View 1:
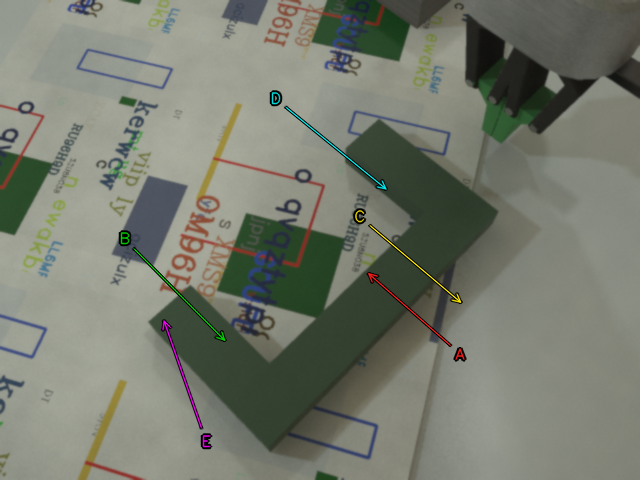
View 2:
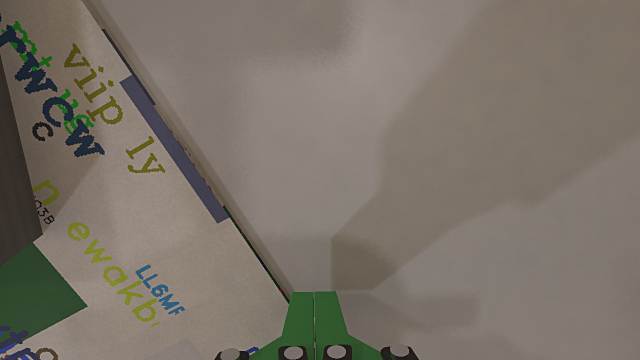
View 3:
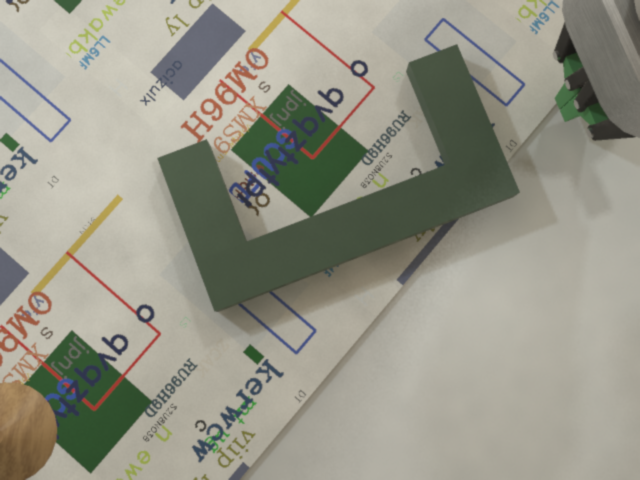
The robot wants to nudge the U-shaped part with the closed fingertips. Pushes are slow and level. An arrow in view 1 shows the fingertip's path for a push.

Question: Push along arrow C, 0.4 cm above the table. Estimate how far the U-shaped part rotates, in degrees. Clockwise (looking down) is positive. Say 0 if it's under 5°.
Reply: 27
